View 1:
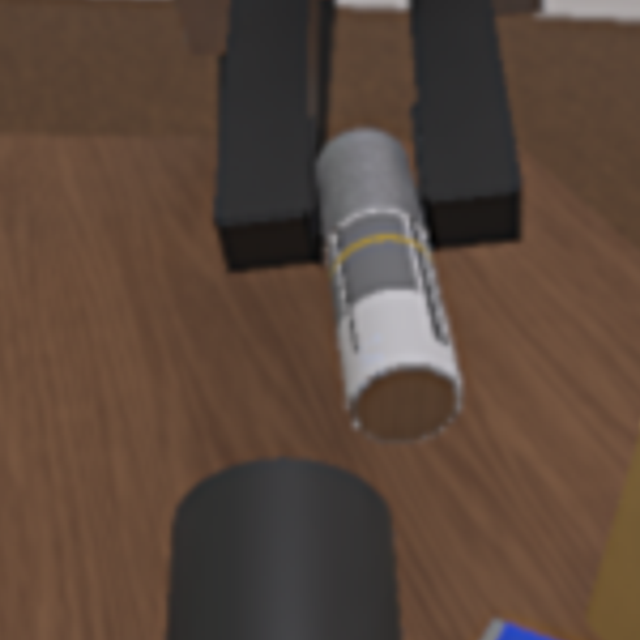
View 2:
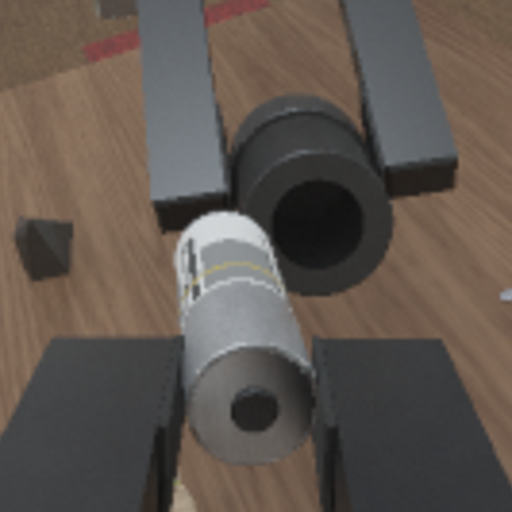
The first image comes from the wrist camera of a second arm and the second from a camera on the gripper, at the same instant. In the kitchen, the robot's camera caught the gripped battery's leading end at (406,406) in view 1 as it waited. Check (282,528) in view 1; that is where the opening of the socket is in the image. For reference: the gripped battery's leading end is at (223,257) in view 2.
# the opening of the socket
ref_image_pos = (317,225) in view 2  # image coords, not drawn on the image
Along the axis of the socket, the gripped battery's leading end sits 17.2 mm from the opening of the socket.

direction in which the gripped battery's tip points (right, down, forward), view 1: [0.10, 0.79, -0.61]
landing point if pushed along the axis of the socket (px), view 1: (417,514)
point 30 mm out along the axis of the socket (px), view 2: (336,284)
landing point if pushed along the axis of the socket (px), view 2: (223,226)
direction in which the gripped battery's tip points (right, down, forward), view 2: [-0.13, -0.26, 0.96]
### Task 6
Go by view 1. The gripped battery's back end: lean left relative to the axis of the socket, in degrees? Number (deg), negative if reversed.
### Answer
3
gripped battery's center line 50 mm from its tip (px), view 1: (361,171)
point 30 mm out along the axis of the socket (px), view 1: (280,349)
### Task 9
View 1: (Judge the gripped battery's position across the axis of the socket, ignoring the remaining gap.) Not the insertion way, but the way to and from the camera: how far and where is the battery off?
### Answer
1 mm too close to the camera
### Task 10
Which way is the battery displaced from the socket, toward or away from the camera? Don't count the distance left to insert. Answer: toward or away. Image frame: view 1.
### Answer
toward
